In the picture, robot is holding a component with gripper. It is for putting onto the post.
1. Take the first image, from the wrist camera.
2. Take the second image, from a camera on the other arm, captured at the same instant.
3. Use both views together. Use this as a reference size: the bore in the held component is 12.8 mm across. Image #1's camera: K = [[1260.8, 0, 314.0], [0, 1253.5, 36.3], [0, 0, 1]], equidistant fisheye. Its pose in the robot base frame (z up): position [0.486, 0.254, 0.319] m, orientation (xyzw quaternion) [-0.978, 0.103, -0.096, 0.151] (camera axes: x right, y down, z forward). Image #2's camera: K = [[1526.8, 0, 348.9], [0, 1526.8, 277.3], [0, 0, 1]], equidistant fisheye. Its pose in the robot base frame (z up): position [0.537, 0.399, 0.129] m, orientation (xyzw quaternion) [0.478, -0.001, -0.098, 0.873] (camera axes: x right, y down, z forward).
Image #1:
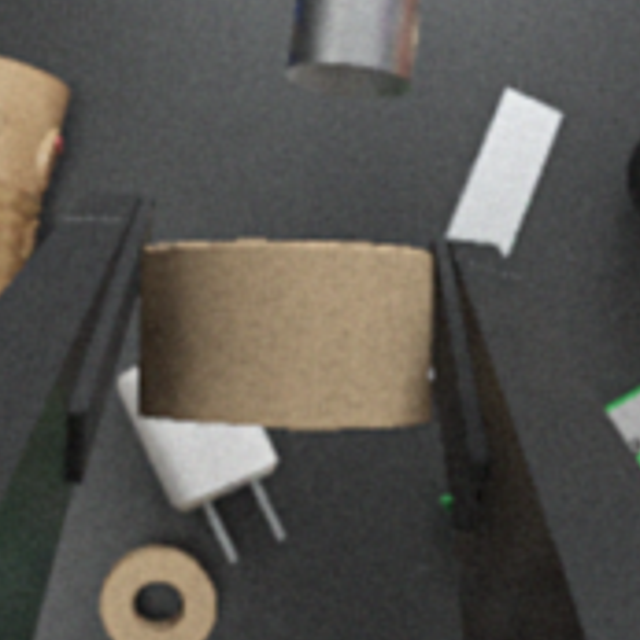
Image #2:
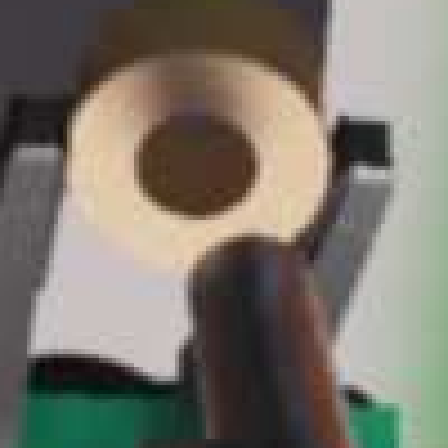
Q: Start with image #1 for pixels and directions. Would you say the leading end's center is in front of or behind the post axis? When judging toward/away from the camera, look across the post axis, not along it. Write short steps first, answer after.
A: Image #1: leading end at [286, 254], post at [349, 81]
Image #2: leading end at [196, 167], post at [248, 286]
Let g be the gap along the axis, d the offset away from image #1's camera, and s the offset to the right in image #1
s ≈ -3.8 mm
In image #1 it looks 16.7 mm out along the axis: 0.96 g + 0.27 d = 16.7
In image #2 it looks 12.8 mm out along the axis: 0.6 g + 0.75 d - 0.28 s = 12.8
Solving: g = 16.8 mm, d = 2.2 mm
=> Behind

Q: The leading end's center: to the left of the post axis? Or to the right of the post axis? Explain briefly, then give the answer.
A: Leading end at [286, 254], post at [349, 81]
Gap along the axis ≈ 16.7 mm
Pushed straight on, it lands at [308, 82]
Its miss has a component of 40.7 px to the left
Scale that way ≈ 10.61 px/mm
Offset = 40.7 / 10.61 = 3.8 mm
=> Left

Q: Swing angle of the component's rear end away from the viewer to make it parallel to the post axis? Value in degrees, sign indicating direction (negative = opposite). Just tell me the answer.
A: -3

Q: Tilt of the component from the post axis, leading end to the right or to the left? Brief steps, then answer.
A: Leading end at [286, 254]
10 mm back along its center line: [284, 361]
If it were straight, that would be at [272, 360]
The difference has a component of 12.0 px to the right
At about 10.98 px/mm, that's 12.0 / 10.98 = 1.1 mm
Its rear end leans asin(1.1 / 10) = 6° that way, so its leading end points to the left
=> Left

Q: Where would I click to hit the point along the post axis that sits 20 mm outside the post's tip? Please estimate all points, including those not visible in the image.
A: [323, 292]

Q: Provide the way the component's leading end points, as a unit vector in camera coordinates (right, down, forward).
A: [0.01, -0.97, 0.25]

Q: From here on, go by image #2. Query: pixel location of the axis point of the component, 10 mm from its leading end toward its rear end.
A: [198, 115]

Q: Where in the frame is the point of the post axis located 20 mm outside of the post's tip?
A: [225, 173]

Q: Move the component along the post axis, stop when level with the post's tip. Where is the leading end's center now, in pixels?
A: [212, 262]
